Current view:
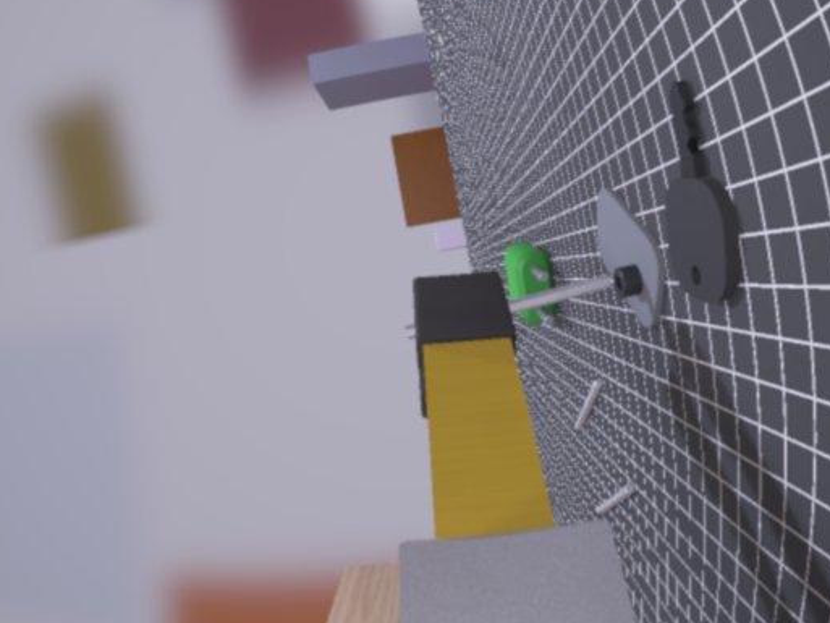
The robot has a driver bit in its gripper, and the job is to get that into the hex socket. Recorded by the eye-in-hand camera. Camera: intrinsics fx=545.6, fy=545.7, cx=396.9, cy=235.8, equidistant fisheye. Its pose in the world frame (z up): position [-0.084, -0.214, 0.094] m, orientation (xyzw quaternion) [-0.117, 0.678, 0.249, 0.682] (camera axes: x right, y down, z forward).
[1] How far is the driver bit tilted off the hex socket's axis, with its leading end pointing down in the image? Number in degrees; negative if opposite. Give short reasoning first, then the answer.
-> Leading end at (609, 280)
50 mm back along its center line: (415, 330)
If it were straight, that would be at (411, 318)
The difference has a component of 12.9 px down in the image
At about 4.06 px/mm, that's 12.9 / 4.06 = 3.2 mm
Its rear end leans asin(3.2 / 50) = 4° that way, so its leading end points up in the image
Final answer: -4
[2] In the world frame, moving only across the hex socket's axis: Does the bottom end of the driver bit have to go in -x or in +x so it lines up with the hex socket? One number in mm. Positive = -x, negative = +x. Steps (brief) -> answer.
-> Move down in the image ≈ 1.2 mm, along [-0.63, 0.78, 0.00]
Move away from the camera ≈ 2.4 mm, along [0.78, 0.63, 0.00]
x: 1.2 × -0.63 + 2.4 × 0.78 = 1.1 mm
Final answer: -1.1
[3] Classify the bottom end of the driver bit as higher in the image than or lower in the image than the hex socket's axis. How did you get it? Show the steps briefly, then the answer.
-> Leading end at (609, 280), hex socket at (618, 283)
Gap along the axis ≈ 3.0 mm
Pushed straight in, it lands at (620, 278)
Its miss has a component of 4.7 px up in the image
Scale that way ≈ 3.96 px/mm
Offset = 4.7 / 3.96 = 1.2 mm
Final answer: Higher
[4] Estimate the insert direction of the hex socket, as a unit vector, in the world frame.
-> [0.00, 0.00, -1.00]
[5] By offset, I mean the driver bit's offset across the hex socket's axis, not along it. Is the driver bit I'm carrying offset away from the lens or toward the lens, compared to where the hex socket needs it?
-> It's offset toward the lens.
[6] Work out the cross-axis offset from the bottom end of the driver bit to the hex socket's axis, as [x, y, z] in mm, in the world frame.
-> [1.1, 2.4, 0.0]
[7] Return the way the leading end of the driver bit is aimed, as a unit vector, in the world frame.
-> [-0.02, -0.09, -1.00]
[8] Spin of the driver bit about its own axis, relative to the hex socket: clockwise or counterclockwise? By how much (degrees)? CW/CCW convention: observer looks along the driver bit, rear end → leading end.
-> Can't tell exactly from this view: probably between 14 degrees clockwise and 39 degrees counterclockwise. I'd look again from closer, or from another side.
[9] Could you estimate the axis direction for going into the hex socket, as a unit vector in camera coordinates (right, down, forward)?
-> [0.98, -0.18, -0.05]
